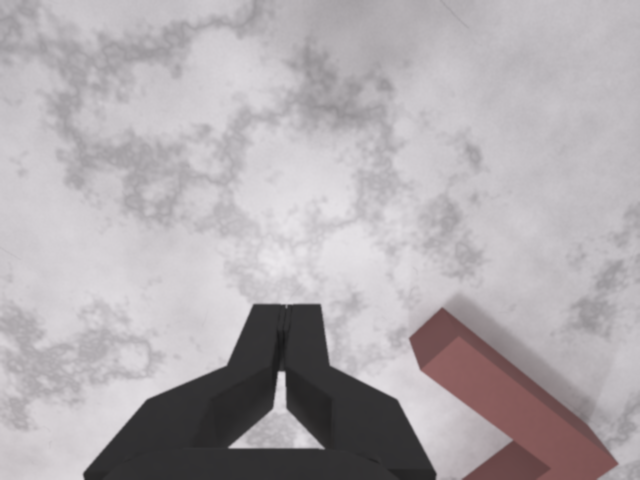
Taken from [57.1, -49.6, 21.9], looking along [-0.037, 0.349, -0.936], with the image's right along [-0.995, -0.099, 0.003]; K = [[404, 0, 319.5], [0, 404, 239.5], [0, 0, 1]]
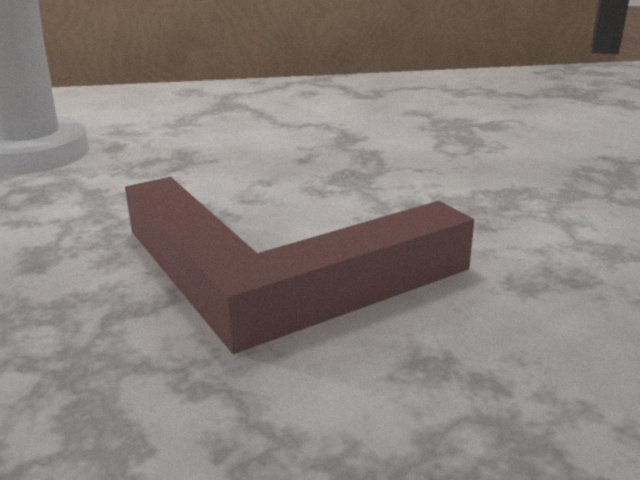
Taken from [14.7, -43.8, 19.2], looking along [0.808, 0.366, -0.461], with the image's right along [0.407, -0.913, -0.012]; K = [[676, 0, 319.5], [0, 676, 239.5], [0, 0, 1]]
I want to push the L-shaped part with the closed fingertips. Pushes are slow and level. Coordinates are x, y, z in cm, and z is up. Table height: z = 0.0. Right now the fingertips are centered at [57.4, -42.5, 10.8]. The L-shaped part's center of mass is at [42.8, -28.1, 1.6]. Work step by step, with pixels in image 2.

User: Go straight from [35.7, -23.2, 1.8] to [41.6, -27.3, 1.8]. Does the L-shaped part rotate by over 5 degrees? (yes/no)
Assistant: Center of mass: [271, 256]
Path: [111, 298] to [247, 258]
The line of the push goes through the center of mass.
That leaves almost no lever to turn it.
Answer: no
